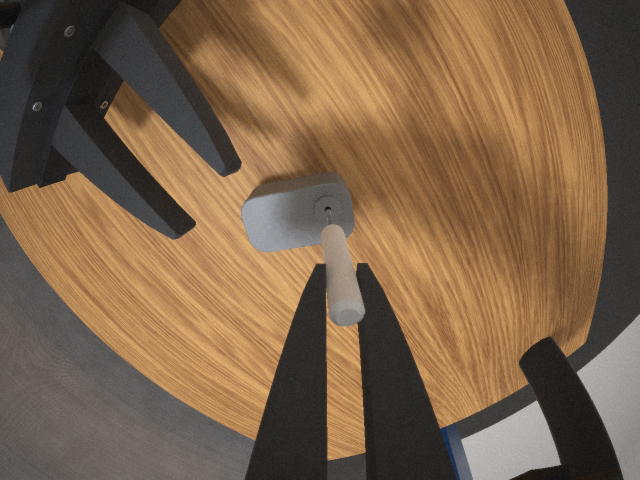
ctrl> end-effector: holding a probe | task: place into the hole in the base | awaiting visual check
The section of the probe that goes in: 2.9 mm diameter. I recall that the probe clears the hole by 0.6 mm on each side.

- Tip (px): (327, 209)
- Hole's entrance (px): (327, 209)
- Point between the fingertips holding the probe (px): (340, 273)
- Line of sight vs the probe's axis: 20°
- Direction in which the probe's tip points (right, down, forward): [-0.04, -0.42, 0.91]
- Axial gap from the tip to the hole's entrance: 0.2 mm
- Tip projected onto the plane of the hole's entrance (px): (327, 209)
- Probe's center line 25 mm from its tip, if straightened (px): (329, 226)
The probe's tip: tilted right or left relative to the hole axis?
Left
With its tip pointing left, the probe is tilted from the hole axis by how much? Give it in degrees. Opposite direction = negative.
2
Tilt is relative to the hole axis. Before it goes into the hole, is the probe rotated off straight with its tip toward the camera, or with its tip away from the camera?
It's rotated with its tip away from the camera.
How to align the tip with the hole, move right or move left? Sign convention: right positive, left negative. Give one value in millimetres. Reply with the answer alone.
-0.1
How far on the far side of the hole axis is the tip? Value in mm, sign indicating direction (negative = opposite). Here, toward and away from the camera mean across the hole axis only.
-0.5
